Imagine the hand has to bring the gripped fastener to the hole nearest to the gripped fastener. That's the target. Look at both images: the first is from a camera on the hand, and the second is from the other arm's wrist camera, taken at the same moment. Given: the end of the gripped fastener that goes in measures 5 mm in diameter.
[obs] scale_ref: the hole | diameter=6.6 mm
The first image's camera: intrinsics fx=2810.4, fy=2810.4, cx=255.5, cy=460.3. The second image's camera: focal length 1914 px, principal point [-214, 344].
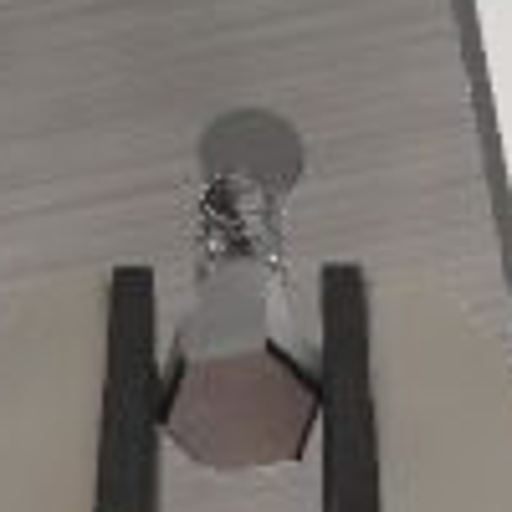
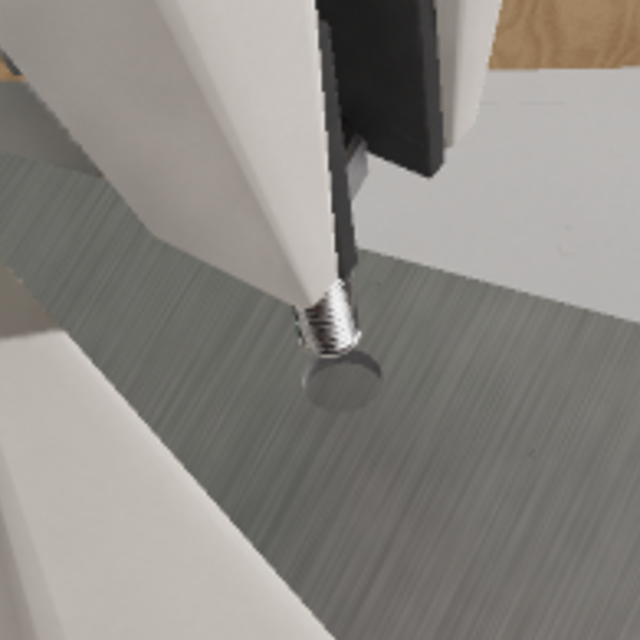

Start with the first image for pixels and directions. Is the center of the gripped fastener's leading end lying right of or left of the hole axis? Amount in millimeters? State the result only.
0.6 mm left
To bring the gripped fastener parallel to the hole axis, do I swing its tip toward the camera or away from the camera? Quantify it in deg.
0°
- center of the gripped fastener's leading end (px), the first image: [241, 205]
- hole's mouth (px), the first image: [250, 157]
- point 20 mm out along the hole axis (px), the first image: [251, 314]
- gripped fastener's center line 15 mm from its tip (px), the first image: [240, 328]
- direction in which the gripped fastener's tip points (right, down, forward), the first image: [0.00, -0.52, 0.85]
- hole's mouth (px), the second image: [342, 380]
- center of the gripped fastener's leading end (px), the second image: [329, 335]
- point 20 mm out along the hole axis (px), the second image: [320, 232]
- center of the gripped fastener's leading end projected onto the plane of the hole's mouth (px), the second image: [336, 383]
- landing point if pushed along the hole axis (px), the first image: [241, 154]
